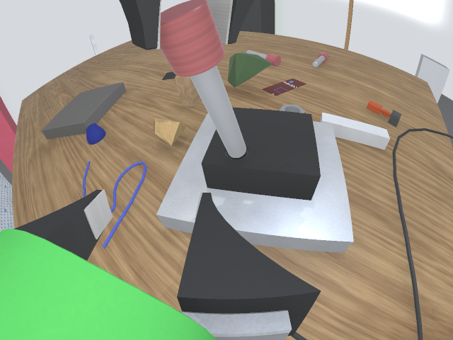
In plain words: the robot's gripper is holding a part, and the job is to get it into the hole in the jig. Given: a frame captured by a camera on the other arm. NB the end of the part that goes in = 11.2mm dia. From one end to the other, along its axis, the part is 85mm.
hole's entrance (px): x=236, y=150
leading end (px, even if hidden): x=237, y=151
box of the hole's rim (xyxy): [226, 143, 247, 158]
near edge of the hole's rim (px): x=237, y=158
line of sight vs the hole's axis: 48°
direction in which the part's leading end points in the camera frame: [0.27, 0.47, 0.84]
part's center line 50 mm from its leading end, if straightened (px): x=232, y=70
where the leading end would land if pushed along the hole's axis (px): x=237, y=155
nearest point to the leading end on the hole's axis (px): x=236, y=146
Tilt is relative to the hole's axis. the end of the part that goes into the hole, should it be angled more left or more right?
left
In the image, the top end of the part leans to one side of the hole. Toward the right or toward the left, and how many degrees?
Toward the left, 11°
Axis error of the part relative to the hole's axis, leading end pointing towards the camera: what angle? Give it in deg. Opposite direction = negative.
-14
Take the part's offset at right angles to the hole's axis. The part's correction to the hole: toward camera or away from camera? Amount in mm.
Away from camera, 4 mm.
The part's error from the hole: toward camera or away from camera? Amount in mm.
Toward camera, 4 mm.
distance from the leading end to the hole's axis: 4 mm
